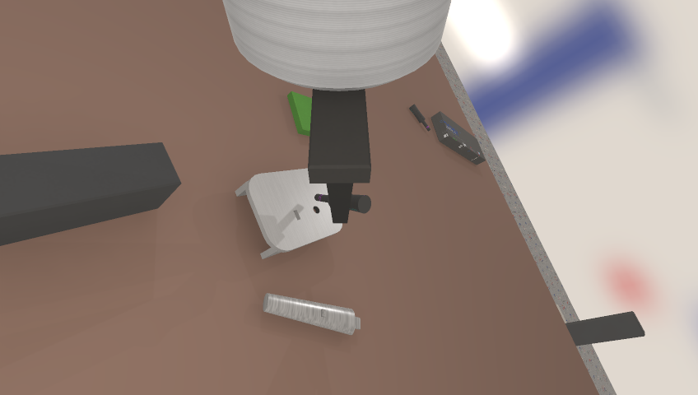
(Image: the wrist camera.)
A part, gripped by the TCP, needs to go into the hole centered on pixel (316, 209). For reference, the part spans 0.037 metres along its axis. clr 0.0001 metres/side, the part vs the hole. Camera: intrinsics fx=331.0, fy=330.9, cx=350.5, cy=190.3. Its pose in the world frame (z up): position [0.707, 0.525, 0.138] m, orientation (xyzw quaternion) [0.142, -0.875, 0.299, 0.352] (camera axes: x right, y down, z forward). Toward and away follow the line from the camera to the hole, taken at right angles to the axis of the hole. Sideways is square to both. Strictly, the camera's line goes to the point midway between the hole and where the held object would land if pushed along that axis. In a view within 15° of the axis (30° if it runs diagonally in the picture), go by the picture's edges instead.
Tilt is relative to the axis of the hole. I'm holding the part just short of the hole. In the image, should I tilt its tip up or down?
Down

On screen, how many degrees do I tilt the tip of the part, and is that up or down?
24°, down

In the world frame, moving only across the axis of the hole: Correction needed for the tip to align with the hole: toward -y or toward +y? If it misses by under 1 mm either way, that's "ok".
+y

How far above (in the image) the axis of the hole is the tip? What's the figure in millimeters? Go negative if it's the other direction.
5.6

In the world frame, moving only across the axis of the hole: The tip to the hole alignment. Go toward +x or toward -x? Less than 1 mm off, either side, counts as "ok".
-x

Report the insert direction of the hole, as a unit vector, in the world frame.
[0.00, 0.00, -1.00]

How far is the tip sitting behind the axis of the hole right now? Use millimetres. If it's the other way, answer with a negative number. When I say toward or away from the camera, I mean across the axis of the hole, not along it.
-0.6

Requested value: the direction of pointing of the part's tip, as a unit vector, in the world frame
[0.12, -0.49, -0.86]

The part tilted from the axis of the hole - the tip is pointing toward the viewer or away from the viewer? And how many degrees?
Away, 19°

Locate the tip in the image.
[317, 197]

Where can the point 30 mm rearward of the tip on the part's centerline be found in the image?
[354, 202]

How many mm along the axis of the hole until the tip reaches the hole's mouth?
5.8 mm

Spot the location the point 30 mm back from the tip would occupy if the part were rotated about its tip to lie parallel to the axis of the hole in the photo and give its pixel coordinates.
[356, 172]

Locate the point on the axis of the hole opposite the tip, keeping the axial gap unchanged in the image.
[323, 205]

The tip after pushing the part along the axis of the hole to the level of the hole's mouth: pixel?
[310, 201]
